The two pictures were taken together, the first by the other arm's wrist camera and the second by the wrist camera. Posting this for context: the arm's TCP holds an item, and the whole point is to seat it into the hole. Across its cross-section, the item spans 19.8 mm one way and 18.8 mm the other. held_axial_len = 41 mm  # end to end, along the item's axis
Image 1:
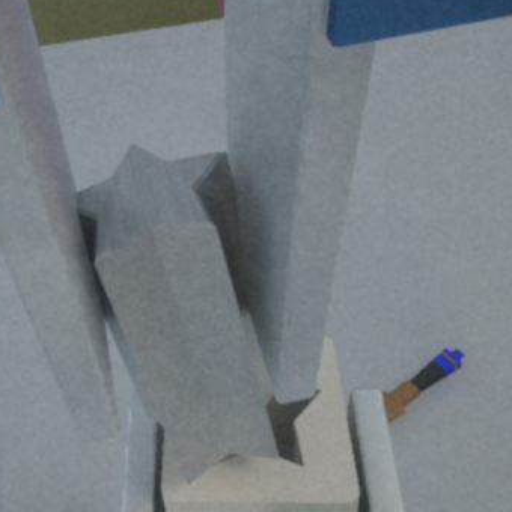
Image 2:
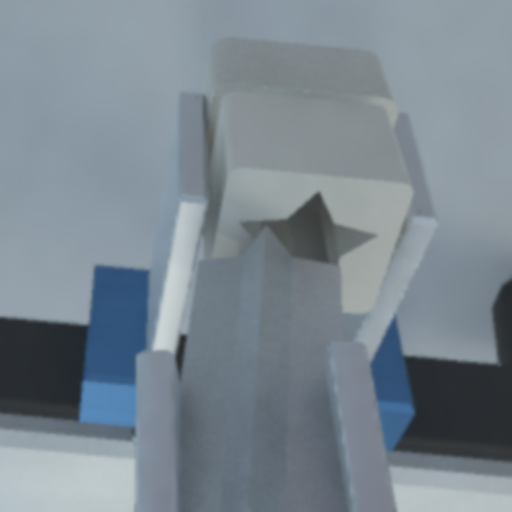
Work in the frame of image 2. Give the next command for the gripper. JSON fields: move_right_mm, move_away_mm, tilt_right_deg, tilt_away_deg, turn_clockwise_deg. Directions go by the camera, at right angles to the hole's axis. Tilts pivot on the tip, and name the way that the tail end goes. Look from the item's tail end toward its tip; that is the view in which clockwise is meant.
{"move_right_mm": 5.5, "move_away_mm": -2.1, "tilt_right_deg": 7, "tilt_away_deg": 2, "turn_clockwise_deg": 12}
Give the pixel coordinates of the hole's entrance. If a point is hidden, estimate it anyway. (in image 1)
[253, 410]
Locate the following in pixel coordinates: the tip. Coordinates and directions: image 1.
[219, 417]
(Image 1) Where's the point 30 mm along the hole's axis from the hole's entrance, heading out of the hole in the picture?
[245, 261]
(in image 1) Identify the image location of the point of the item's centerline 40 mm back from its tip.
[144, 198]
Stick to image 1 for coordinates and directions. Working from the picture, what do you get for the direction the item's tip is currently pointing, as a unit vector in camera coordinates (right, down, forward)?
[0.26, 0.80, 0.55]
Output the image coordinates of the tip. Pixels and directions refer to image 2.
[269, 277]
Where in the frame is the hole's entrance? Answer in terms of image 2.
[304, 244]
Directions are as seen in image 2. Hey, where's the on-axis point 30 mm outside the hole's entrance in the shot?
[336, 435]
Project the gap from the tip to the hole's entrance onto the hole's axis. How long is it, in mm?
3.5 mm
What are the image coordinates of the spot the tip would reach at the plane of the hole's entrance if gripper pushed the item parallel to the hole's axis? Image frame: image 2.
[267, 259]
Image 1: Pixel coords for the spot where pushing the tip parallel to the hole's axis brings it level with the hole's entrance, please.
[221, 432]
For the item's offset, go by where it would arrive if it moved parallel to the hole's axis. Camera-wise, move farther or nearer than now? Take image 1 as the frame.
Farther
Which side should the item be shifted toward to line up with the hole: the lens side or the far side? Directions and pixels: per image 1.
the far side
